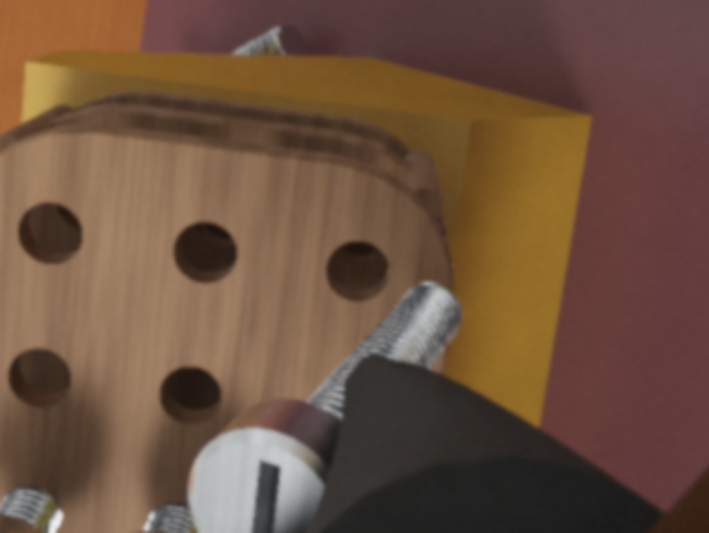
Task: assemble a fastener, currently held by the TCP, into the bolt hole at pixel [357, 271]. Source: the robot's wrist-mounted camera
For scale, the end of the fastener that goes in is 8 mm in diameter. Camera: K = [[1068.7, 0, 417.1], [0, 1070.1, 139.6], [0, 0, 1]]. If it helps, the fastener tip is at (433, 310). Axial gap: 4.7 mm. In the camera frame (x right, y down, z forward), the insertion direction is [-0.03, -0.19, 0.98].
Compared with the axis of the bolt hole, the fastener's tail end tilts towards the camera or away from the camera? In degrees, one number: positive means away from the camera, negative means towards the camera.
+1
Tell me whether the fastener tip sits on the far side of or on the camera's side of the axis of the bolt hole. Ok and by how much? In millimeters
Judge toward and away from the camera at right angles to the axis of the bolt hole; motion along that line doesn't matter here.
4 mm to the far side
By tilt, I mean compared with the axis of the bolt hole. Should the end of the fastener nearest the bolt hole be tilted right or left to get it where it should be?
left
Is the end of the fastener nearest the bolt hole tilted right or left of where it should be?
right
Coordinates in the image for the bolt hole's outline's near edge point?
(356, 240)
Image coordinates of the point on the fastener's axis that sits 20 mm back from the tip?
(378, 377)
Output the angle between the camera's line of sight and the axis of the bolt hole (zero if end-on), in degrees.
18
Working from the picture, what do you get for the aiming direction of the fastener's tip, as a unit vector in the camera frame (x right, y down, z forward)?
[0.31, -0.21, 0.93]
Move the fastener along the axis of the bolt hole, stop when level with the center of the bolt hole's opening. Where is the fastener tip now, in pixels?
(432, 297)
